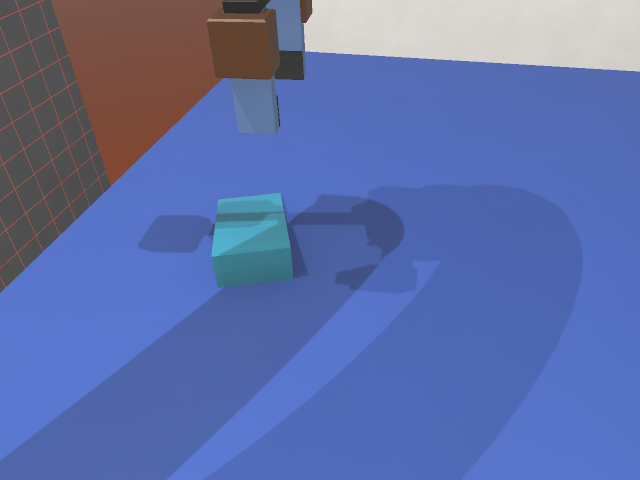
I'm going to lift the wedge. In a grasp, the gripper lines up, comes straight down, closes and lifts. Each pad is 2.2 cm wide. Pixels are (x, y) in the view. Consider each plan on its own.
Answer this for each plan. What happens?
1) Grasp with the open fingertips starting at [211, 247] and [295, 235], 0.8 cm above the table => It's held firmly, and lifts cleanly.
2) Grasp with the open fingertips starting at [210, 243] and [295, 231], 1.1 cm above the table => It's held firmly, and lifts cleanly.
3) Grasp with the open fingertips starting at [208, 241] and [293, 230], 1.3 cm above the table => It's held firmly, and lifts cleanly.
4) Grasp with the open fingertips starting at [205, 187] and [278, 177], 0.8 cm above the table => The fingers miss it, and close on air.
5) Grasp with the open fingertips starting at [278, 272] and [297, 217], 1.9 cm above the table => It slips out of the fingers as they lift.
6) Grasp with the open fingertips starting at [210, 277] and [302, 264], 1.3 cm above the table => It's held firmly, and lifts cleanly.
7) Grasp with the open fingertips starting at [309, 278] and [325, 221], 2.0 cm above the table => The fingers miss it, and close on air.
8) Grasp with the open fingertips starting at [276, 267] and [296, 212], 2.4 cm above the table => It slips out of the fingers as they lift.
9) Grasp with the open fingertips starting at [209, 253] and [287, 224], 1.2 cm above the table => A finger hits the wedge on the way in.
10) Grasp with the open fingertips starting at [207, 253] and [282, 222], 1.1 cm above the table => A finger hits the wedge on the way in.
